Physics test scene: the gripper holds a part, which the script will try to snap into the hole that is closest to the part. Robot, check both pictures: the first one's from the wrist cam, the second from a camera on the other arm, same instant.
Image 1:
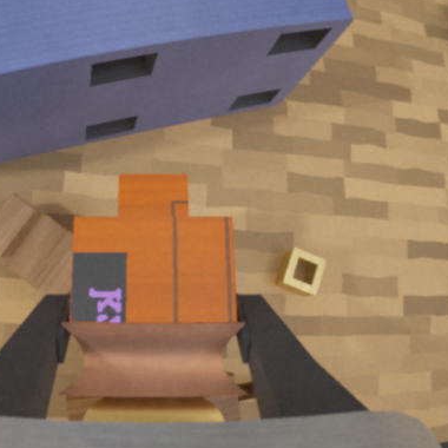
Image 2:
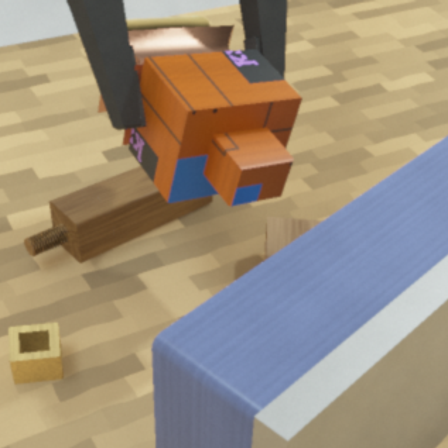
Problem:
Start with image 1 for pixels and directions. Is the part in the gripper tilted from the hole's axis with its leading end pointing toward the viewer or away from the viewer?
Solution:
Away
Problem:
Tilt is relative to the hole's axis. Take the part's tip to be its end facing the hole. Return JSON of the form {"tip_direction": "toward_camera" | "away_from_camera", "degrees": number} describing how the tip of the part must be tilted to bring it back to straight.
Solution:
{"tip_direction": "toward_camera", "degrees": 11}
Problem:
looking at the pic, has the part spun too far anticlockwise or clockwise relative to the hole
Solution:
anticlockwise
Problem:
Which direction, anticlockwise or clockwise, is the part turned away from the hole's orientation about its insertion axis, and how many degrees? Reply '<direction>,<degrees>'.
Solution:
anticlockwise,7
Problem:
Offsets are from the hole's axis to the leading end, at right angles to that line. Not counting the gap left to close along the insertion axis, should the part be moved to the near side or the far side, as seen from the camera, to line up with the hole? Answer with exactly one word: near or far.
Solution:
near
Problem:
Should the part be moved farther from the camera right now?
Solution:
No
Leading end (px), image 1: x=153, y=183
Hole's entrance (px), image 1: x=122, y=69
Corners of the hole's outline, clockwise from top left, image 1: x=91, y=64, x=158, y=52, x=151, y=75, x=89, y=86
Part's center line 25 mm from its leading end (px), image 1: x=153, y=259
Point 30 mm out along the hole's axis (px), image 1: x=146, y=152
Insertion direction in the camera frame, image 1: [-0.26, -0.94, 0.21]
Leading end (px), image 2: x=262, y=183
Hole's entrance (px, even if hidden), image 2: x=360, y=228
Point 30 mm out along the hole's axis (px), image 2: x=285, y=186
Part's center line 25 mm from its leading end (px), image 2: x=224, y=137
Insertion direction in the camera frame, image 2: [0.76, 0.50, -0.40]
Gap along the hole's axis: 39.4 mm
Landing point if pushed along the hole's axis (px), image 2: x=358, y=238
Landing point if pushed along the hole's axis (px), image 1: x=122, y=74
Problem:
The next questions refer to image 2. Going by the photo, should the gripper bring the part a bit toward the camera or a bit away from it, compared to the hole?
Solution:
A bit toward the camera, 2.3 mm.
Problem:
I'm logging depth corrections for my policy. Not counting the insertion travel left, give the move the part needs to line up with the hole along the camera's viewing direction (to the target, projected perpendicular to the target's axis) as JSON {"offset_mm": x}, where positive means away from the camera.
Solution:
{"offset_mm": -2.3}
